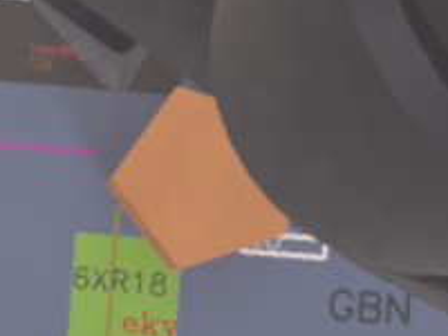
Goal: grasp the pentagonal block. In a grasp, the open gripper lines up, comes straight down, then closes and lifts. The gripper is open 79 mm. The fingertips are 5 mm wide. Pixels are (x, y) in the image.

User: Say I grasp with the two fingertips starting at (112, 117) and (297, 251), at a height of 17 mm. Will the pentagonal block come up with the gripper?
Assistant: Yes
